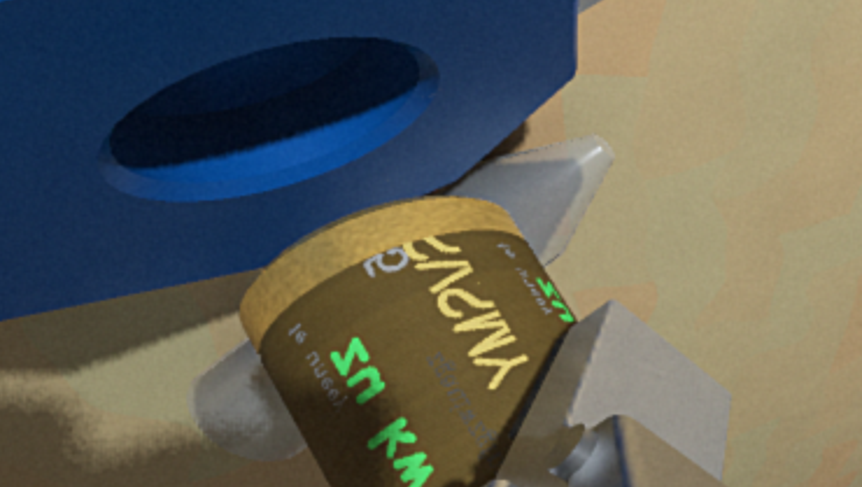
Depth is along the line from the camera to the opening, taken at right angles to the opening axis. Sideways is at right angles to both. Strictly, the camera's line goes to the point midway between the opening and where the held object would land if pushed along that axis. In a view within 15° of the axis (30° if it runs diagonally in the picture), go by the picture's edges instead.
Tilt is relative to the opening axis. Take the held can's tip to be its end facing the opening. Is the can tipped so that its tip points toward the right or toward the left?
Its tip points toward the right.

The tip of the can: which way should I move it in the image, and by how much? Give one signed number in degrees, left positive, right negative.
3°

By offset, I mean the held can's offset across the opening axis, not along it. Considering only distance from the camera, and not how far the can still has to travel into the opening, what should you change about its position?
Move it closer to the camera

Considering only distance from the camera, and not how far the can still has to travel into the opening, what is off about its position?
It is too far from the camera

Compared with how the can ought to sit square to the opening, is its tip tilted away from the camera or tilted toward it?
Away from the camera
